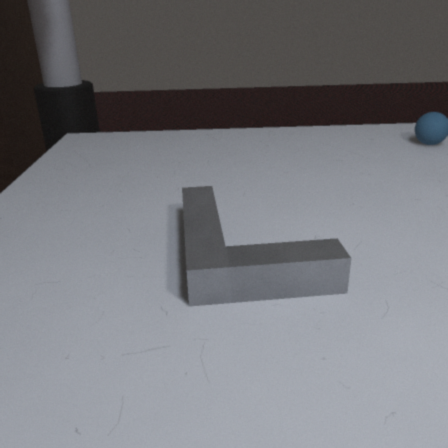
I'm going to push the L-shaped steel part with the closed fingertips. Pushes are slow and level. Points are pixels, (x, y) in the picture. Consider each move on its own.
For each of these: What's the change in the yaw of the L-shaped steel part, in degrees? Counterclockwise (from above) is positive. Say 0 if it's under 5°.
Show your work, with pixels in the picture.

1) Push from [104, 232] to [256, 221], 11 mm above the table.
Center of mass: [229, 247]
Looking along the push, its line passes 28 mm left of the center of mass.
Pushing on the left turns it clockwise.
Answer: -37

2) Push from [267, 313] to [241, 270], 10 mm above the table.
Center of mass: [229, 247]
Looking along the push, its line passes 1 mm left of the center of mass.
That leaves almost no lever to turn it.
Answer: 0

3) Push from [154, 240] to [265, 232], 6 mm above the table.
Center of mass: [229, 247]
Looking along the push, its line passes 22 mm left of the center of mass.
Pushing on the left turns it clockwise.
Answer: -32

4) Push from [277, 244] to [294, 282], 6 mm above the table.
Center of mass: [229, 247]
Looking along the push, its line passes 28 mm left of the center of mass.
Pushing on the left turns it clockwise.
Answer: -21
